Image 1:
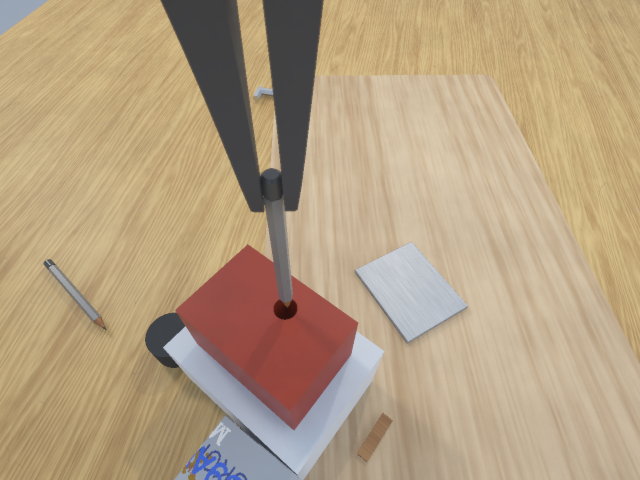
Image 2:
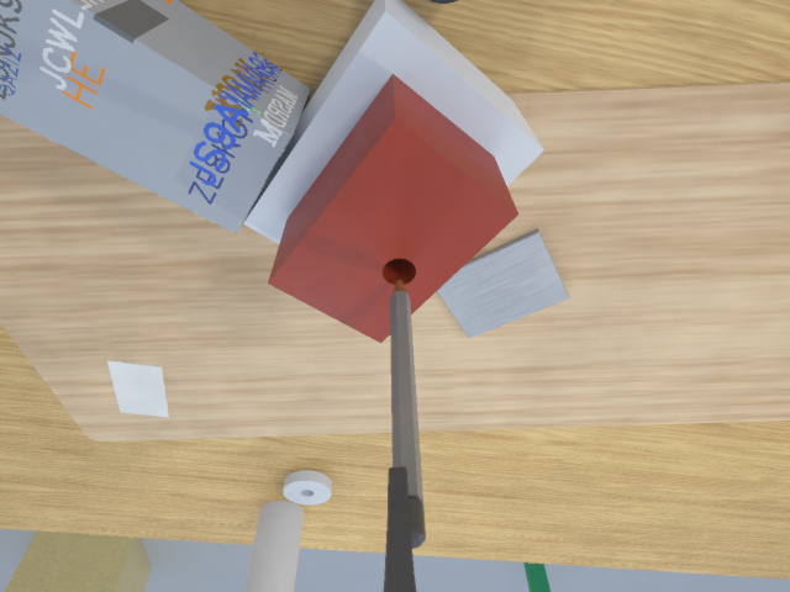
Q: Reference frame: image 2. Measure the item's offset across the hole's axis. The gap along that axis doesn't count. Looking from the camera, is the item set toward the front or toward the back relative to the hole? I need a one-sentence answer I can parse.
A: It is set toward the back.
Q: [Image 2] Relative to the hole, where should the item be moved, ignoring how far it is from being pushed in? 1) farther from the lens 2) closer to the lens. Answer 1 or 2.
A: 2
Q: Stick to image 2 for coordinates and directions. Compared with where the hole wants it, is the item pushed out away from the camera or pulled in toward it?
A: Pushed out
